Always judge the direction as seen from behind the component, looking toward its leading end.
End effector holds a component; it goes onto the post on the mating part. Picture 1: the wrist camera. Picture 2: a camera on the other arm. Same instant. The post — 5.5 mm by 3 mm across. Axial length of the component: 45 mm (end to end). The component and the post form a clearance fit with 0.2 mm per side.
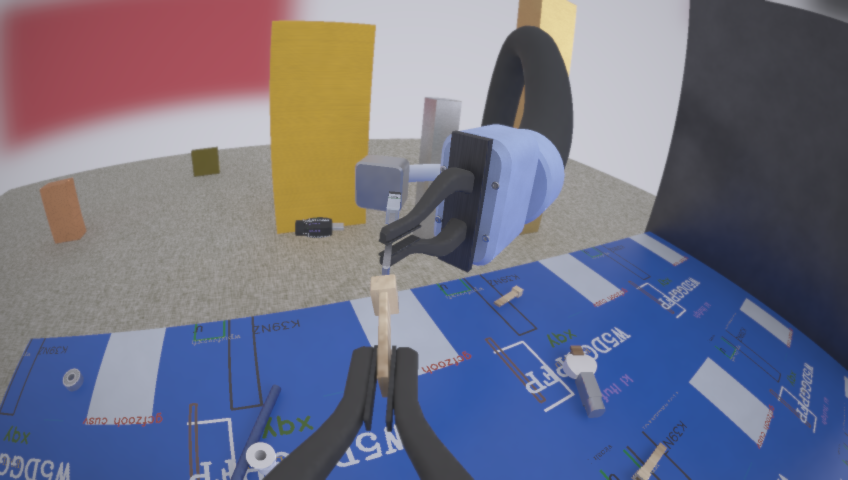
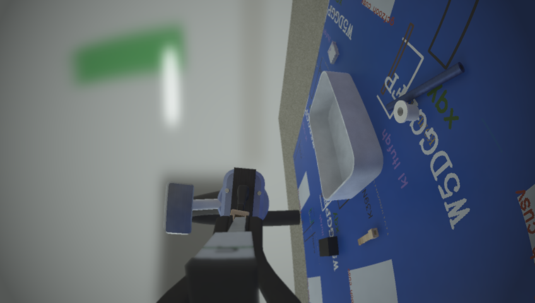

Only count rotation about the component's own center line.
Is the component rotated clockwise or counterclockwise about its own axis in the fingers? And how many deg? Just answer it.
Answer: counterclockwise, 5 degrees

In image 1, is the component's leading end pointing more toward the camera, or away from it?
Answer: away
